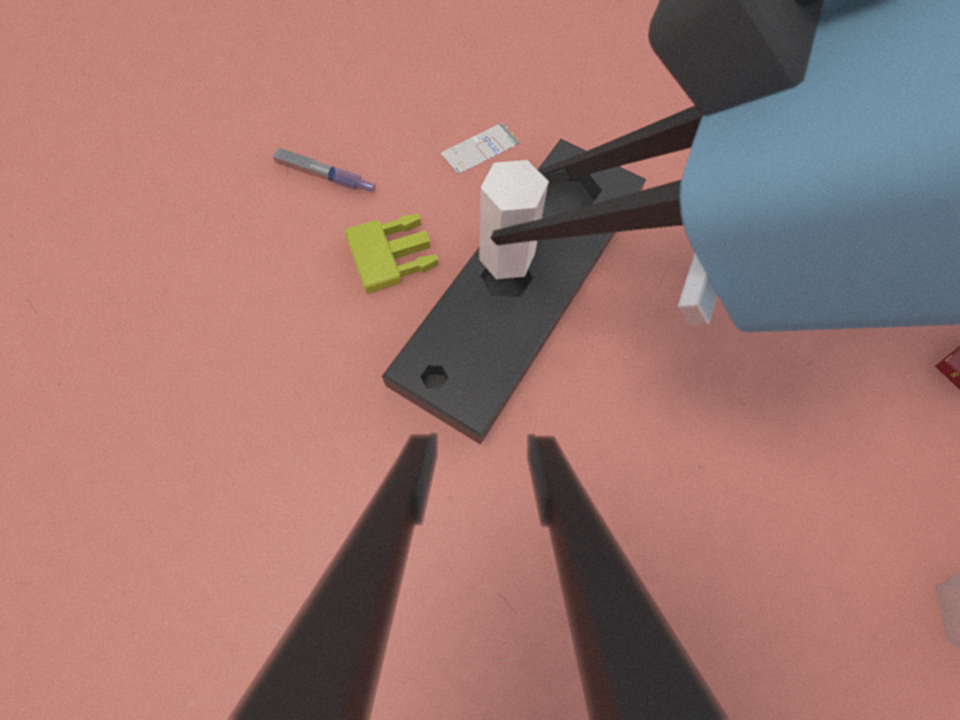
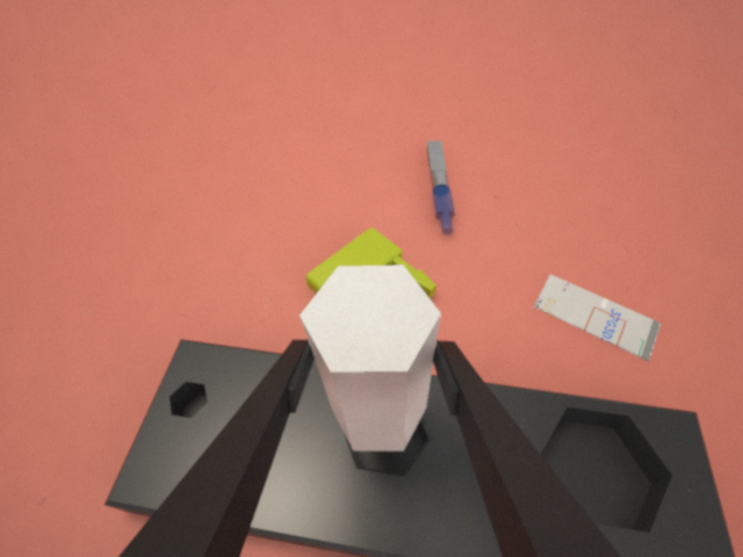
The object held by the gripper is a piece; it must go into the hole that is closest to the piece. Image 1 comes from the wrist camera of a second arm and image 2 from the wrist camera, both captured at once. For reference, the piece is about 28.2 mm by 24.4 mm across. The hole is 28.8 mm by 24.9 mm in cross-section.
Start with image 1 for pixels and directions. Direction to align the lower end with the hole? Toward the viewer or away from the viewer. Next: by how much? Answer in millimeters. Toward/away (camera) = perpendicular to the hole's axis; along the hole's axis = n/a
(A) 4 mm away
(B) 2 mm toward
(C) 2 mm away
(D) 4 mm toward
C
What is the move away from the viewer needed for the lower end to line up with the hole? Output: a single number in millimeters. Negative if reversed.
2
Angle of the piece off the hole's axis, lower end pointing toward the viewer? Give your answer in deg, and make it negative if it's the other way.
-1
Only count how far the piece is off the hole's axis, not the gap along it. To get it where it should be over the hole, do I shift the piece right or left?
right
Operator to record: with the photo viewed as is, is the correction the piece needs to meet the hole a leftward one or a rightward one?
Rightward
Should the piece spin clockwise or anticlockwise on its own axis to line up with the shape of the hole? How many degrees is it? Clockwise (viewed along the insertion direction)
9 degrees clockwise
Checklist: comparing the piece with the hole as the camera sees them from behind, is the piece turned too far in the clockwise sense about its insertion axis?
No
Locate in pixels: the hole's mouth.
(506, 275)
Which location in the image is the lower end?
(507, 256)
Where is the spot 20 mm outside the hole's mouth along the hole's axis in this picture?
(509, 253)
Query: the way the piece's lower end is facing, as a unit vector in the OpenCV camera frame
[-0.01, 0.37, 0.93]
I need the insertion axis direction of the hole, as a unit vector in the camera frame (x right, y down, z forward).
[-0.02, 0.39, 0.92]
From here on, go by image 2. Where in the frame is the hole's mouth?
(385, 430)
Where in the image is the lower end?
(378, 408)
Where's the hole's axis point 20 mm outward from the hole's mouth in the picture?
(386, 410)
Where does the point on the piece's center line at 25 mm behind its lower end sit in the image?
(375, 374)
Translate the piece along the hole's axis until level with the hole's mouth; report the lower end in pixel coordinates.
(379, 429)
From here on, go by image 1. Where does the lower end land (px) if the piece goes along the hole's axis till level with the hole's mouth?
(504, 278)
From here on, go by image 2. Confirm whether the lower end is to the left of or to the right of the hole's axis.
Left
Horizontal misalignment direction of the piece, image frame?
left
